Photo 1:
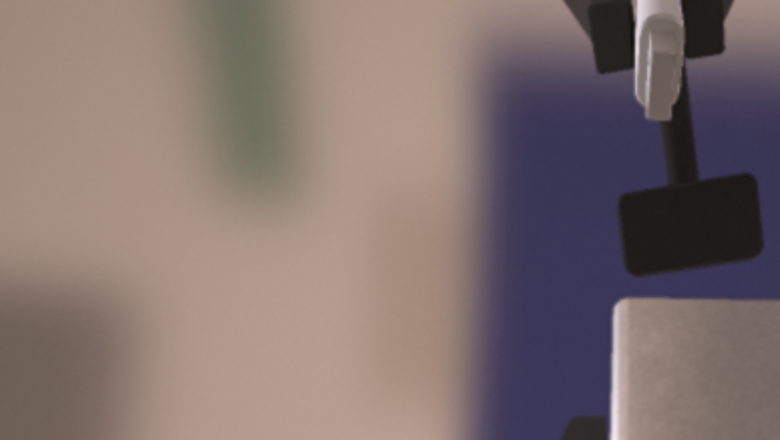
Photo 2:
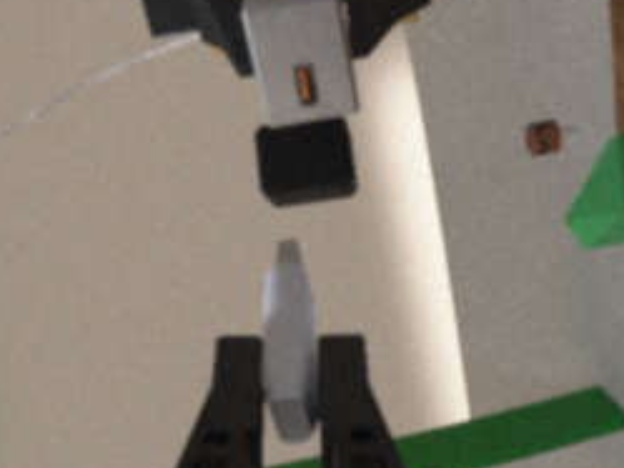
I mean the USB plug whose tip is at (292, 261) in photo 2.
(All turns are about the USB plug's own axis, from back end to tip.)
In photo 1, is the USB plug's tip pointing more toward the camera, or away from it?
toward
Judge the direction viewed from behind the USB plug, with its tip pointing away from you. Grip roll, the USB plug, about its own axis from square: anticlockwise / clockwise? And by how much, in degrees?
10.9 deg anticlockwise
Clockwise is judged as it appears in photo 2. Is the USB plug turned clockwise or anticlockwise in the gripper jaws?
anticlockwise
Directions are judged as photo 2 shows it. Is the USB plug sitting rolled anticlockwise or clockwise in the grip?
anticlockwise
